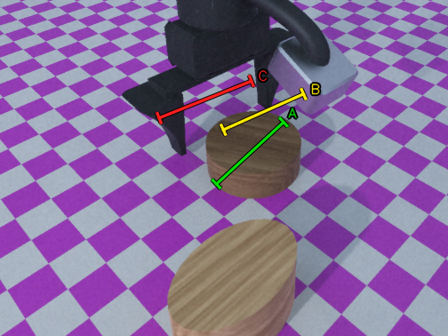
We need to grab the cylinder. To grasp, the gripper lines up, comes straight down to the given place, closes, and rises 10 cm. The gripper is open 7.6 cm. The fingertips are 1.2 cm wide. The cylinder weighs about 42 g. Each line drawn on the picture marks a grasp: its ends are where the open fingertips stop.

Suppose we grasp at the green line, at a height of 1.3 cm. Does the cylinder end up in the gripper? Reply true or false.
true
